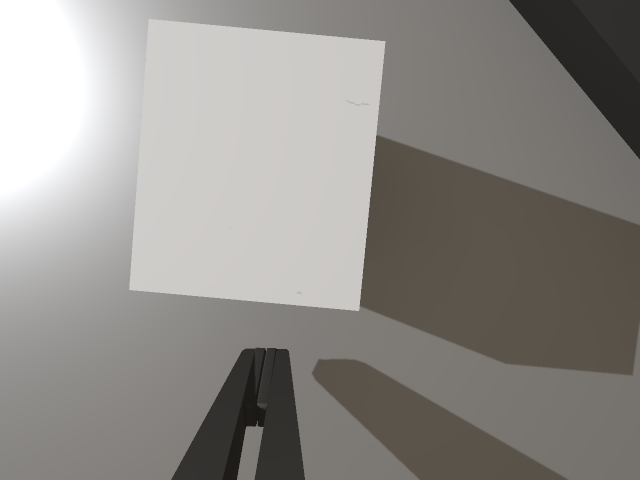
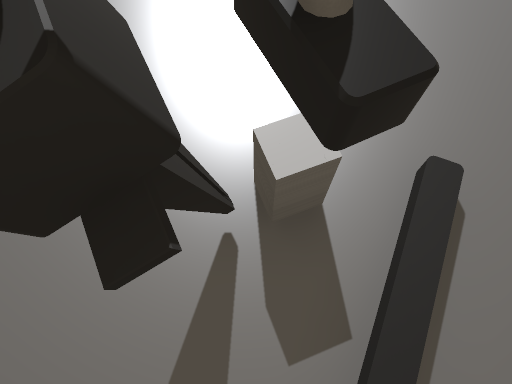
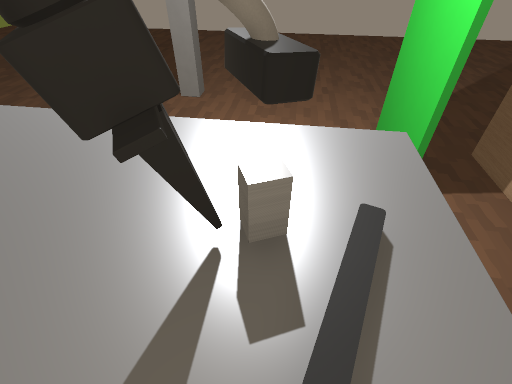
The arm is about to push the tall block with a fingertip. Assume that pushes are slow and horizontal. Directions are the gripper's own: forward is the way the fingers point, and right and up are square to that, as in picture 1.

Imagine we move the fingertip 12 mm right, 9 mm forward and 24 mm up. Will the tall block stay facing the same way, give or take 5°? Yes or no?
No
